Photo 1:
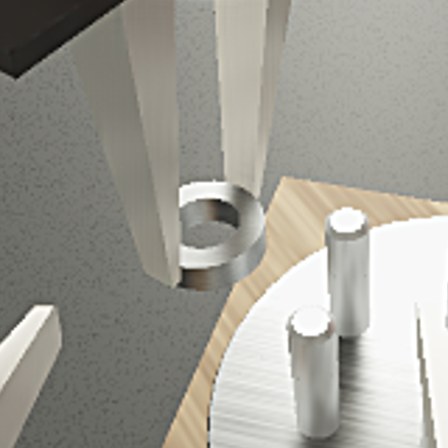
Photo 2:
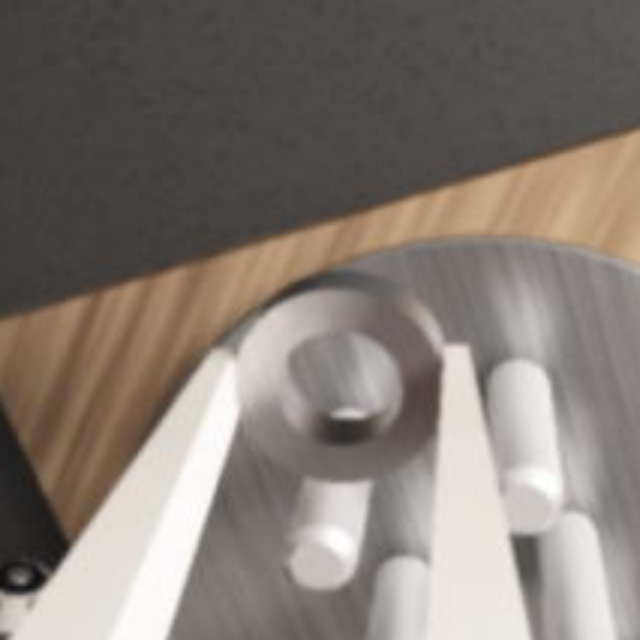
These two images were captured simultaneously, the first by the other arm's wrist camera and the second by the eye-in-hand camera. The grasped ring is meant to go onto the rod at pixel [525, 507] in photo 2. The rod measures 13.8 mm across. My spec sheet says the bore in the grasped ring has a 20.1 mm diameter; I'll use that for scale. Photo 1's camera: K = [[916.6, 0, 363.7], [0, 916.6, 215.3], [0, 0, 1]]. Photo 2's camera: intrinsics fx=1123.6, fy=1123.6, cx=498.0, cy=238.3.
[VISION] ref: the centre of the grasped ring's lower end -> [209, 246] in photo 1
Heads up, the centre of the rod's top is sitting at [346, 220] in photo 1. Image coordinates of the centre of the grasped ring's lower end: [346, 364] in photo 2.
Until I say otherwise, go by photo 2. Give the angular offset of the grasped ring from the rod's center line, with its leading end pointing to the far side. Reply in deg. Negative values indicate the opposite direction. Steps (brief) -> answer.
If it were straight, the grasped ring would be seen about 24° from end-on
It's seen about 24° from end-on
Its rear end leans 24 - 24 = 0°
Final answer: 0

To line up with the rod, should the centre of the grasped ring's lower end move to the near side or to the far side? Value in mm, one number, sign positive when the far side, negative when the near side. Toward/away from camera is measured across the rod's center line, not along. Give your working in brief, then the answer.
Photo 2: leading end at [346, 364], rod at [525, 507]
Photo 1: leading end at [209, 246], rod at [346, 220]
Let g be the gap along the axis, d the offset away from photo 2's camera, and s the offset to the right in photo 2
s ≈ -32.8 mm
In photo 2 it looks -25.3 mm out along the axis: 0.51 g + 0.85 d + 0.13 s = -25.3
In photo 1 it looks -6.2 mm out along the axis: 0.69 g - 0.44 d + 0.57 s = -6.2
Solving: g = 1.7 mm, d = -25.8 mm
Final answer: 25.8
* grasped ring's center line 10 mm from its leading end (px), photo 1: [204, 222]
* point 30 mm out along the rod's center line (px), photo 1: [344, 145]
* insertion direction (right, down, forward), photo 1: [0.01, 0.70, 0.72]
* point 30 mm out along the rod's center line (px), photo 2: [532, 610]
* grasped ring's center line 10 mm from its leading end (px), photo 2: [339, 389]
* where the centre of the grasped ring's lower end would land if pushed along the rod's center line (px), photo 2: [347, 360]
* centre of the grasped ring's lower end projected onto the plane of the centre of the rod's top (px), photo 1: [209, 249]

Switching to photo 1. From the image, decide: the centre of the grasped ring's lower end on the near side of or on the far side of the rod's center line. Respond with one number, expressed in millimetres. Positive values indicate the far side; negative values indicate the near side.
-5.6

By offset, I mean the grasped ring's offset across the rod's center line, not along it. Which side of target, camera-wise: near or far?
Near.
